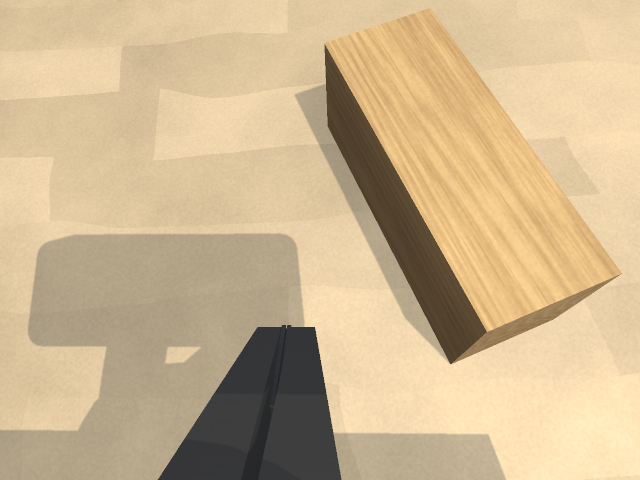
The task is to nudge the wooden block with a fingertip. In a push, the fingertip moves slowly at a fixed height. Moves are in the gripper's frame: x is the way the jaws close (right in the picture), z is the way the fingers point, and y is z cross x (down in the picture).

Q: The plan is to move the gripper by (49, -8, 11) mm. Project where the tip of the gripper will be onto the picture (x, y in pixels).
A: (533, 281)

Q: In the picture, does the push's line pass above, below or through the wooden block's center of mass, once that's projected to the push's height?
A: Below it

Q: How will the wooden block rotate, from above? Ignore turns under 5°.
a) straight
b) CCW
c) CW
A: b

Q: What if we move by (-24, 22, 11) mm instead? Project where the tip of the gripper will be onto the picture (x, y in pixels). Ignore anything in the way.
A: (194, 387)

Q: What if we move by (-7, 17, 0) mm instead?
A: (258, 408)

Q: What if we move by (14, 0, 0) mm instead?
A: (360, 347)

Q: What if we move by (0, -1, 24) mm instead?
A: (296, 275)

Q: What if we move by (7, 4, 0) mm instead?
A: (326, 362)
